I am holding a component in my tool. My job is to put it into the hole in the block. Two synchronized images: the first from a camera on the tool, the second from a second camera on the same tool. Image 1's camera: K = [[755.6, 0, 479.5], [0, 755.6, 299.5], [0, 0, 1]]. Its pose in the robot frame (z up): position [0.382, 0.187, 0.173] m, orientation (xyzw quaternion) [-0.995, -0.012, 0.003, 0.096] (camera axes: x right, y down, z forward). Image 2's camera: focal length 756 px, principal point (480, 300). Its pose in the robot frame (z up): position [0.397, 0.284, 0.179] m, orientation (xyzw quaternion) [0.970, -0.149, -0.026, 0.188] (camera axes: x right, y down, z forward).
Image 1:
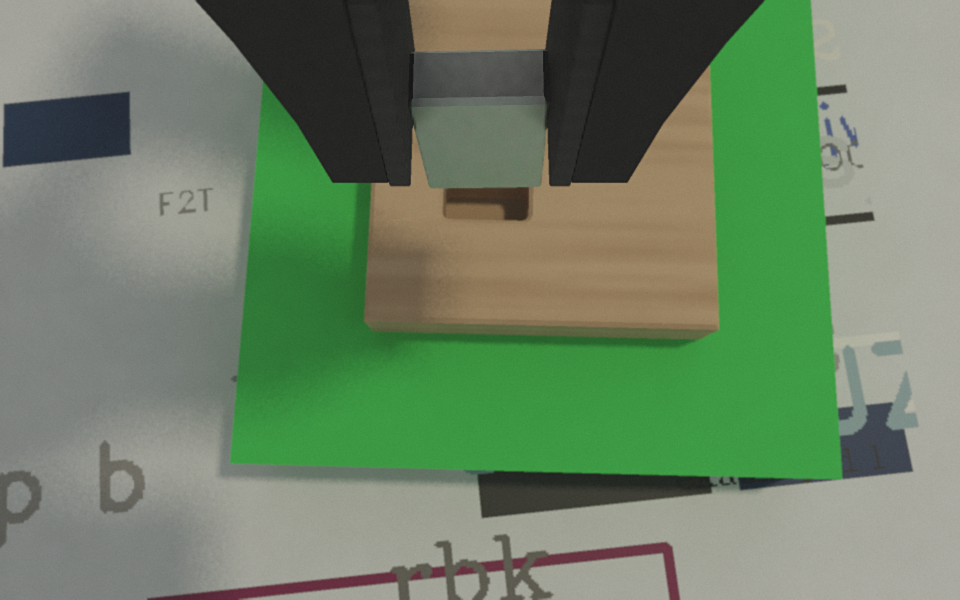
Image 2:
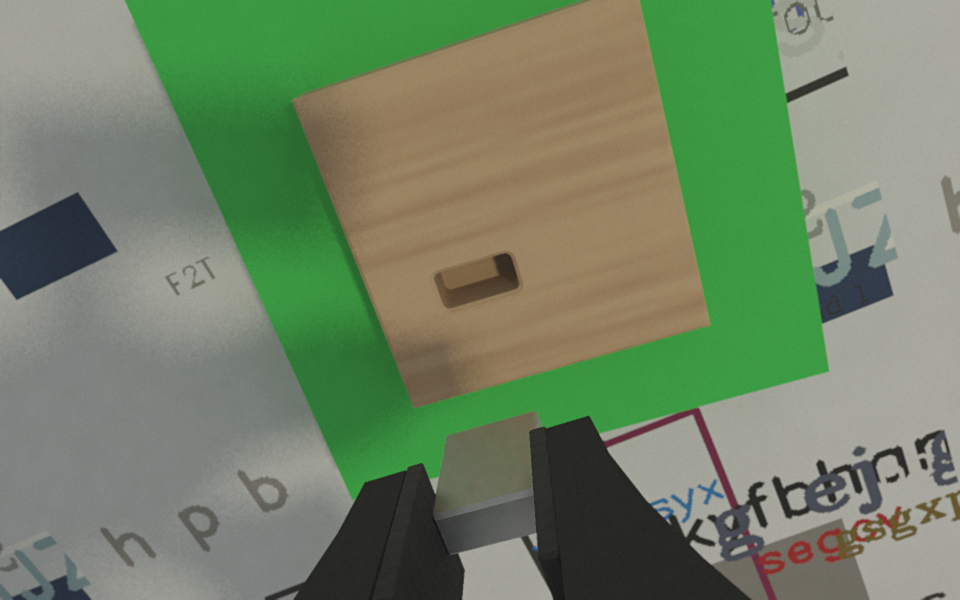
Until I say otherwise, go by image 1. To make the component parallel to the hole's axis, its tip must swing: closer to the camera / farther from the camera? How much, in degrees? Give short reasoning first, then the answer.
Tip at (485, 166)
20 mm back along its center line: (478, 84)
If it were straight, that would be at (485, 96)
The difference has a component of 12.8 px farther from the camera
At about 8.9 px/mm, that's 12.8 / 8.9 = 1.4 mm
Its tail end leans asin(1.4 / 20) = 4° that way, so its tip points closer to the camera
So: 4 degrees farther
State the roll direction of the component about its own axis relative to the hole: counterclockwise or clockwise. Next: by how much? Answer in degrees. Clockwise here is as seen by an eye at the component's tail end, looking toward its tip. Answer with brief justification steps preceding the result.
Across its tip, its midline runs from (433, 167) to (536, 165)
Matched to the hole, that would run from (433, 166) to (536, 167)
So it's rolled about 1° counterclockwise
So: 1 degree counterclockwise
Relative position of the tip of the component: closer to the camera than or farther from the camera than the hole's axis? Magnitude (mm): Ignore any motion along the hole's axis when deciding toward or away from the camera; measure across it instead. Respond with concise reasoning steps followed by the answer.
Image 1: tip at (485, 166), hole at (485, 198)
Image 2: tip at (497, 439), hole at (476, 282)
Let g be the gap along the axis, d the offset away from image 1's camera, and s the offset to the right in image 1
s ≈ -0.2 mm
In image 1 it looks 4.0 mm out along the axis: 0.32 g + 0.95 d = 4.0
In image 2 it looks 24.0 mm out along the axis: 0.35 g - 0.89 d - 0.29 s = 24.0
Solving: g = 42.6 mm, d = -10.1 mm
So: 10.1 mm closer
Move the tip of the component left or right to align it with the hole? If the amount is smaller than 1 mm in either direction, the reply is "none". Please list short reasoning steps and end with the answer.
Tip at (485, 166), hole at (485, 198)
Gap along the axis ≈ 42.5 mm
Pushed straight in, it lands at (484, 250)
Its miss has a component of 1.0 px left
Scale that way ≈ 5.36 px/mm
Offset = 1.0 / 5.36 = 0.2 mm
So: none
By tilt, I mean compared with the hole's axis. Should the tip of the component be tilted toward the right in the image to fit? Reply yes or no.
no
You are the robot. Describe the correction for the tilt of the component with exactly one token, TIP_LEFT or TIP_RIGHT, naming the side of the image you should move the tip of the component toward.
TIP_LEFT
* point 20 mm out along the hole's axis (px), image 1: (486, 157)
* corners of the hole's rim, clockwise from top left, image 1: (443, 176), (529, 178), (528, 219), (442, 217)
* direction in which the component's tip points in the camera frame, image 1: [0.04, 0.26, 0.96]
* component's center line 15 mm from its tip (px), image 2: (494, 494)
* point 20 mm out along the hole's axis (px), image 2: (477, 322)
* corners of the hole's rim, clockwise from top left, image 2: (432, 275), (509, 252), (521, 289), (444, 311)
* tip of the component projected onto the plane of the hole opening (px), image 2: (491, 326)
